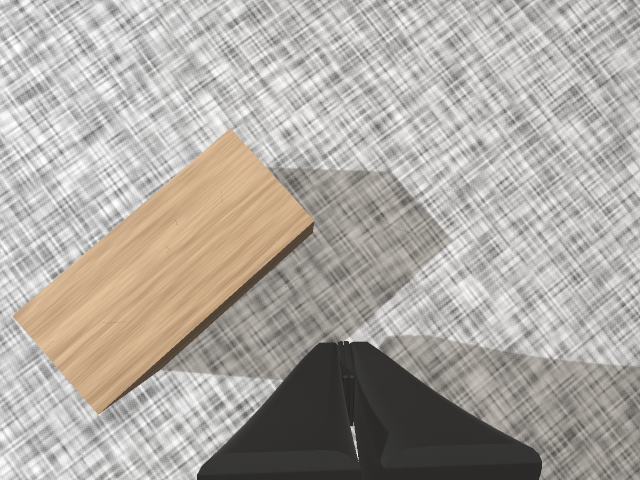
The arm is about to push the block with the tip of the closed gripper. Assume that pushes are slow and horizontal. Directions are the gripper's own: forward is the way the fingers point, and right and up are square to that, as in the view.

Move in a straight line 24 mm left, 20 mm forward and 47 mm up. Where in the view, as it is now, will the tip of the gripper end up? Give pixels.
(262, 202)

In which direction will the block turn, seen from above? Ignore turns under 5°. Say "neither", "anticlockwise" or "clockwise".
anticlockwise
